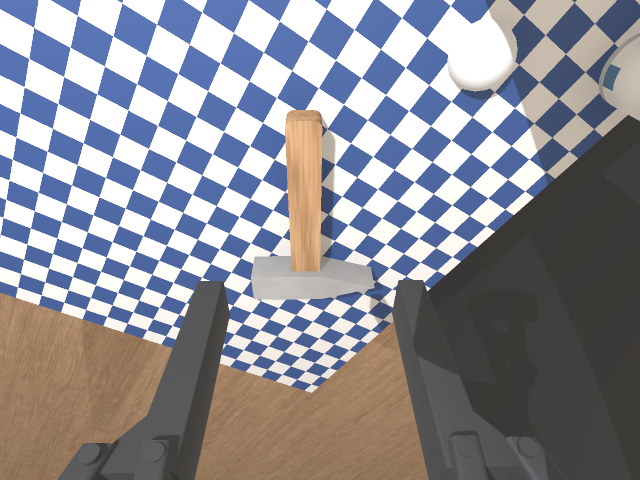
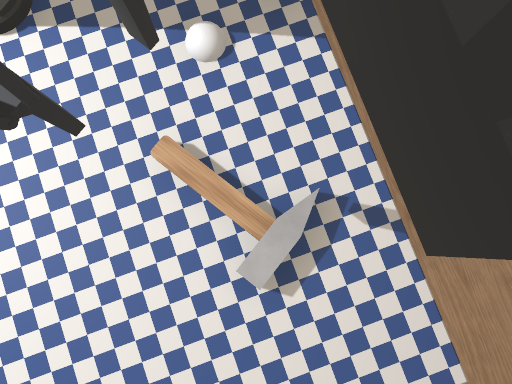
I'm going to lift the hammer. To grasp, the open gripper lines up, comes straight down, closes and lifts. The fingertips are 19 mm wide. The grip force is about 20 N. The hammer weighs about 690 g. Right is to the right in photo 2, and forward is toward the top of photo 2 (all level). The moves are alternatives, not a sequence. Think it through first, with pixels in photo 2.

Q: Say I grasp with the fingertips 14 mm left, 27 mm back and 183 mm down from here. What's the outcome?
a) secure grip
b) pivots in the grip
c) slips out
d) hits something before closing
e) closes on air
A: Open fingertips: [134, 194] and [172, 148]
Their height above the table: 5 mm
Way in: a finger hits the hammer at [162, 139].
Answer: d

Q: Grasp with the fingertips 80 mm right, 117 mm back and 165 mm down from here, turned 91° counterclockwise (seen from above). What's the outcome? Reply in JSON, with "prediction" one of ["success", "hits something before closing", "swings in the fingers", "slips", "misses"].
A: Open fingertips: [214, 237] and [265, 276]
Their height above the table: 23 mm
Way in: a finger hits the hammer at [271, 269].
Answer: {"prediction": "hits something before closing"}

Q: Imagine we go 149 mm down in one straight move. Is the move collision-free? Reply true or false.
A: Path of the gripper's tip: [107, 79] to [160, 138]
Height above the table: 188 mm to 39 mm
Nothing is in the way.
Answer: true
